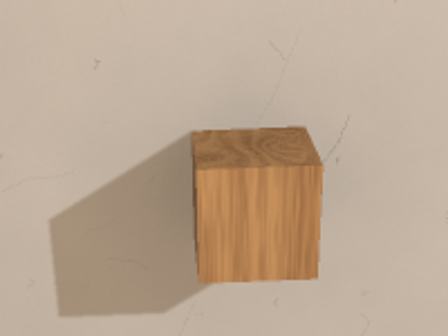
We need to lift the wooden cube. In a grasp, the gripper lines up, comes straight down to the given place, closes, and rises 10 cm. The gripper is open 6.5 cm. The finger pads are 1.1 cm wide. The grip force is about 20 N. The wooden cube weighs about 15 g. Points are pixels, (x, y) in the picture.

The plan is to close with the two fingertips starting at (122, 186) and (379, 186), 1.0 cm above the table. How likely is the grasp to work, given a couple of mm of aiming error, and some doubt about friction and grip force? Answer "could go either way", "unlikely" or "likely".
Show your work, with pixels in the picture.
Way in: clear.
The fingers overlap it by 1.9 cm from their tips.
Width at the pads: 2.9 cm
Once gripped, the pads press on it head-on.
Weight: about 15 g
Center of mass: (253, 203), 0.2 cm horizontally from the middle of where it's gripped
The pads can hold that.
Answer: likely
